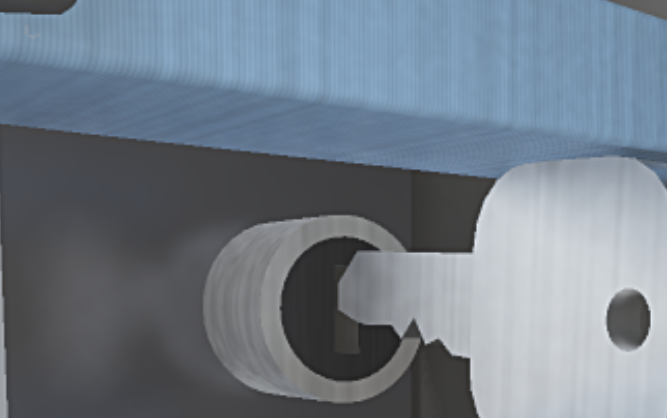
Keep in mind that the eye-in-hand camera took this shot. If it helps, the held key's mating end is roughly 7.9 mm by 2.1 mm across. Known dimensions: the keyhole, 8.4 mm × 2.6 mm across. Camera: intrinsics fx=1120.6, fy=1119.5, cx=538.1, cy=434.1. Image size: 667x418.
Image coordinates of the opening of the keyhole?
[346, 309]
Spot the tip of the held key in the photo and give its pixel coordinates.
[349, 296]
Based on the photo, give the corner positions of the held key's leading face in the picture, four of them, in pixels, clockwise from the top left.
[338, 282], [359, 283], [359, 309], [338, 309]
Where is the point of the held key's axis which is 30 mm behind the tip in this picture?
[577, 314]
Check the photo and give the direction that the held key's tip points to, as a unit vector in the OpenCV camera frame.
[-0.65, -0.13, 0.75]
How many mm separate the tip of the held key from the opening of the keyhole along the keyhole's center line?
7.2 mm
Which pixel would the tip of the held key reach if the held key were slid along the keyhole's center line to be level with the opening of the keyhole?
[310, 296]
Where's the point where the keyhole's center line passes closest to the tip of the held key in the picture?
[386, 310]
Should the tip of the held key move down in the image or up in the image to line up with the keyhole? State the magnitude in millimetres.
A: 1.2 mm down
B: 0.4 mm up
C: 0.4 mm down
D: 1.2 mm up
A
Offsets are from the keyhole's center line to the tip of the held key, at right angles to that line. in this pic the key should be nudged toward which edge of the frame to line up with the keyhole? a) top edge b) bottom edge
b
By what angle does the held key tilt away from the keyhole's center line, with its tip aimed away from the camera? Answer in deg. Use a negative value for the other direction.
-1
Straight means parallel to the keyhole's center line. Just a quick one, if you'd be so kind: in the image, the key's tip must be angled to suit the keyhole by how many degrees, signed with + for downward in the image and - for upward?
+3°
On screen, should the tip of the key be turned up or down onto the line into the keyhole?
down
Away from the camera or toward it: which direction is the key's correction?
Away from the camera.
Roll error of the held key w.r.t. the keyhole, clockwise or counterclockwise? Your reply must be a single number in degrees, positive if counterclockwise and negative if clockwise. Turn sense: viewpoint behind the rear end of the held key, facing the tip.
0
